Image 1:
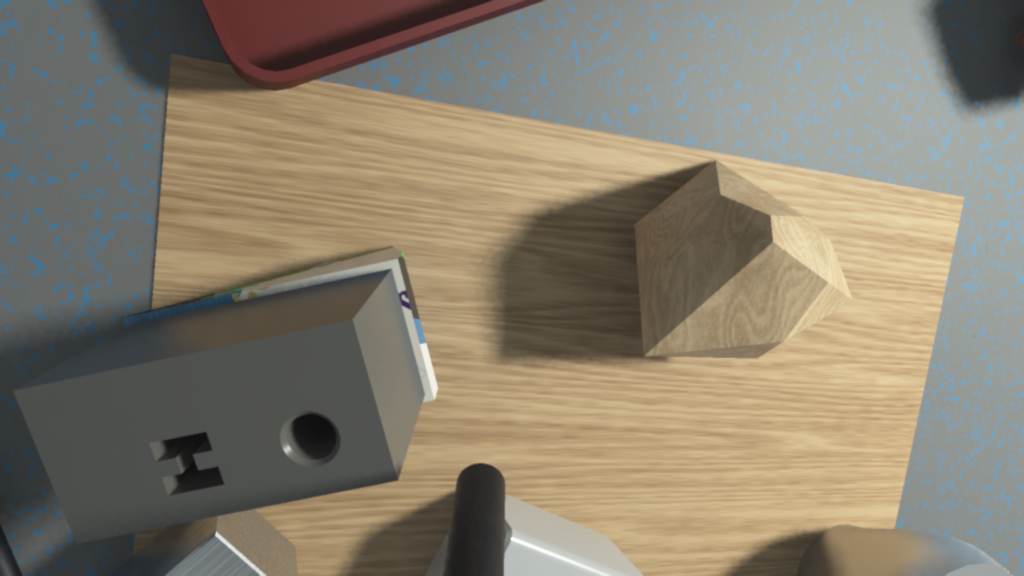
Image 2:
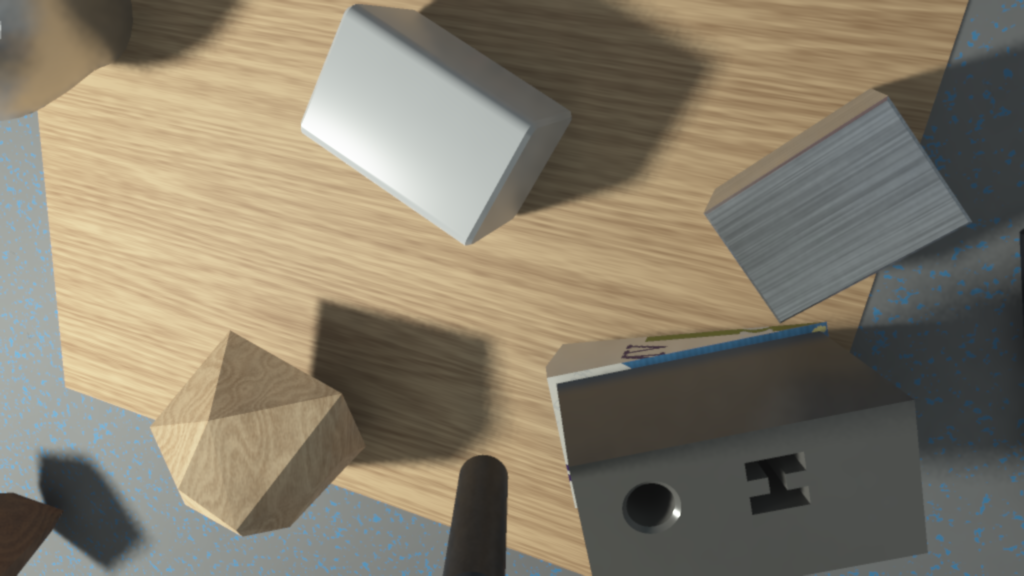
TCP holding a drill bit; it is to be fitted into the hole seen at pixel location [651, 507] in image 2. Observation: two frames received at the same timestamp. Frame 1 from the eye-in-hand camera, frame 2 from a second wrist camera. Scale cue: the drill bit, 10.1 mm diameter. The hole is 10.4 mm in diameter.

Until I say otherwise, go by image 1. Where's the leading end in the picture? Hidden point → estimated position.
x=481, y=482
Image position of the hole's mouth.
x=310, y=439
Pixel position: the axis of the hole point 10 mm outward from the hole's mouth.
x=296, y=462
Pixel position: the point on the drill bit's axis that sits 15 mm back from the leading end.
x=477, y=523
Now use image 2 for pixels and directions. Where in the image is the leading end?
x=483, y=474
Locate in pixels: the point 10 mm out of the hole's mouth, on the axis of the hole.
x=660, y=534
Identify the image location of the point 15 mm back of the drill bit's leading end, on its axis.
x=480, y=514
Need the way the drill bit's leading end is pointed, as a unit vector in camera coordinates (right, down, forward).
[0.01, -0.24, 0.97]
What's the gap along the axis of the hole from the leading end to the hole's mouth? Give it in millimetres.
2.1 mm
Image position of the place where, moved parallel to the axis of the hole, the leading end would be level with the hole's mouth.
x=484, y=469
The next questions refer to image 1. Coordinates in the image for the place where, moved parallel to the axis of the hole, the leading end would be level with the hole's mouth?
x=481, y=477
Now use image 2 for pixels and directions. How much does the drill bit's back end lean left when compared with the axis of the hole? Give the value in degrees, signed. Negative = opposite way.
0
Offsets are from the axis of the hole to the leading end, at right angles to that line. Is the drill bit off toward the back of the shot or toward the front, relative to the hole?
Toward the front
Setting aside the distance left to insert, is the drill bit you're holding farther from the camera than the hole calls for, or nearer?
Nearer
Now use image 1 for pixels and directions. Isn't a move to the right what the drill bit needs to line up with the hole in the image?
No
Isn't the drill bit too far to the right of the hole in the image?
Yes
